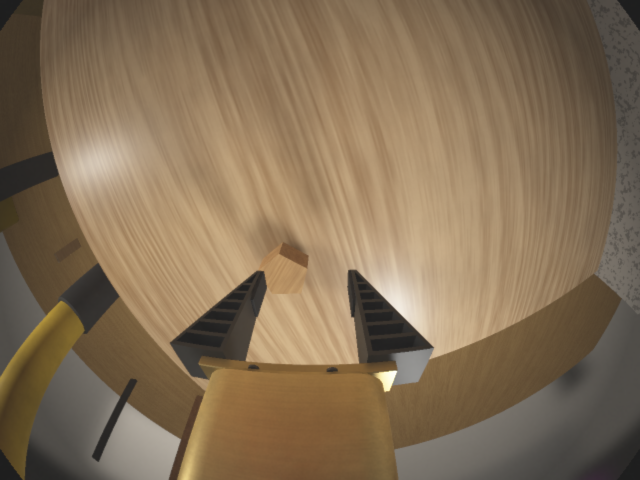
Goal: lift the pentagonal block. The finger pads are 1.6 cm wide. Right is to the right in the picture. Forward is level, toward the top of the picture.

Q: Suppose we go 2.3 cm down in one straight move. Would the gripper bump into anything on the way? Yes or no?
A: Yes
